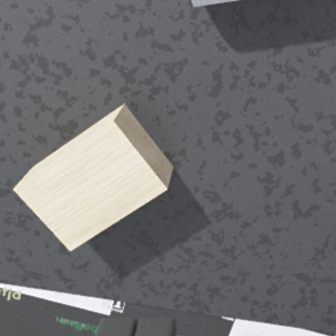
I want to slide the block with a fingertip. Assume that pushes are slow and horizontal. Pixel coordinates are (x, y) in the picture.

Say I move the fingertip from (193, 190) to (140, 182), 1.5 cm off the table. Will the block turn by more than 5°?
Yes
